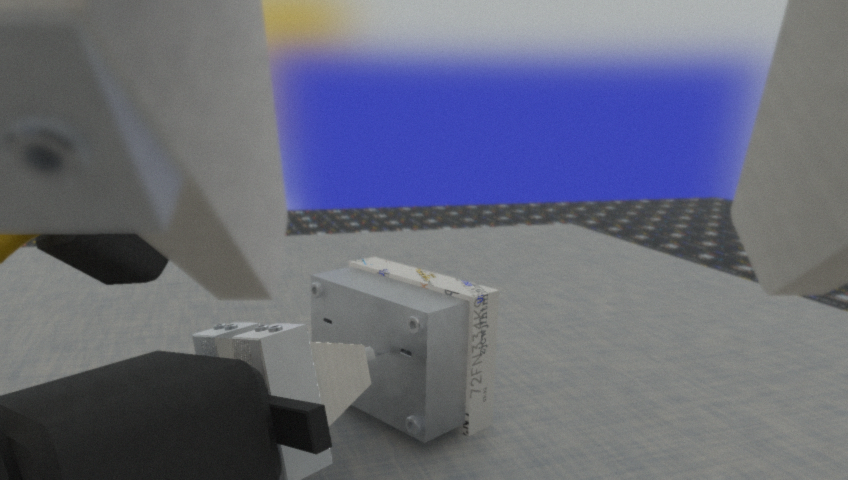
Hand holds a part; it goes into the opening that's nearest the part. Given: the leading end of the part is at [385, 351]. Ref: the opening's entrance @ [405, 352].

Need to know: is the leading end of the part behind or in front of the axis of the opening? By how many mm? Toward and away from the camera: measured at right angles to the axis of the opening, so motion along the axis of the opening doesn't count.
Behind, 8.8 mm
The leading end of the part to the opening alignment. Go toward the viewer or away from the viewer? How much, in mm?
Toward, 8.8 mm
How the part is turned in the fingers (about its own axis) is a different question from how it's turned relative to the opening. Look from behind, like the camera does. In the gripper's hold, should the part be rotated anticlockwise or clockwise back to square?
It should be rotated clockwise by 14 degrees.
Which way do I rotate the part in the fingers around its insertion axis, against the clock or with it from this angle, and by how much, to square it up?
With the clock, 14°
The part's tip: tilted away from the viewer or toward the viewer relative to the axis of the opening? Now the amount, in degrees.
Away, 2 degrees
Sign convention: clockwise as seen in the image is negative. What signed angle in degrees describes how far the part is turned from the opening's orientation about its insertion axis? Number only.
27
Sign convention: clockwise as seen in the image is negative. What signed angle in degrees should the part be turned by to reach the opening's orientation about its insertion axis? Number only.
-27
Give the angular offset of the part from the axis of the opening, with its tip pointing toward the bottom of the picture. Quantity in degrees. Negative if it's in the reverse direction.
3
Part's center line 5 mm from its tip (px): [375, 353]
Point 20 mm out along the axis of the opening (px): [364, 366]
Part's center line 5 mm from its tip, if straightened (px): [375, 354]
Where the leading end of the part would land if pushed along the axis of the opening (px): [389, 350]
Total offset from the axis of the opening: 9.2 mm
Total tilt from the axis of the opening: 3 degrees
